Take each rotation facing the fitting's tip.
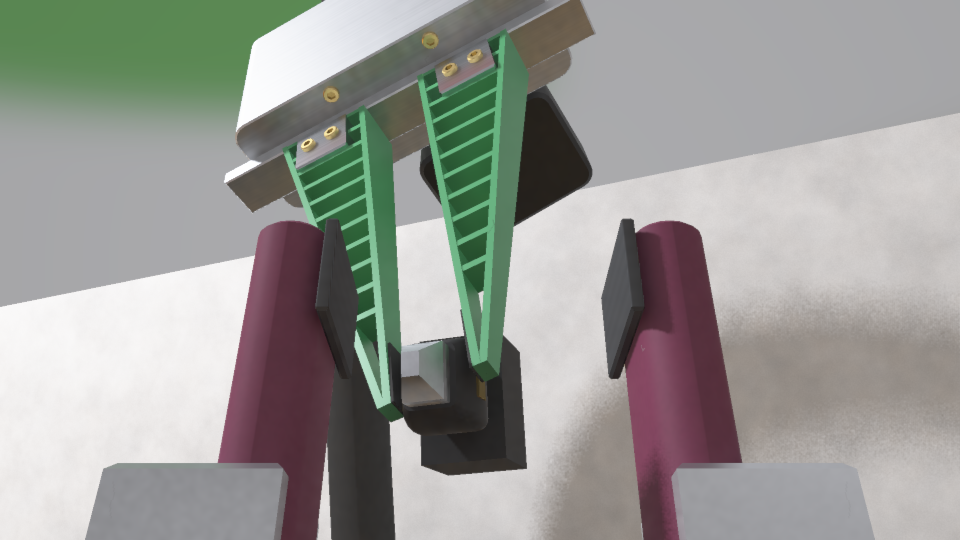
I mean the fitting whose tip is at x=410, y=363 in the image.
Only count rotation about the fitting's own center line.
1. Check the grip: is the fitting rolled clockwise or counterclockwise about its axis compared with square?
clockwise

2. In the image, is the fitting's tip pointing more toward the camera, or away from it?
toward
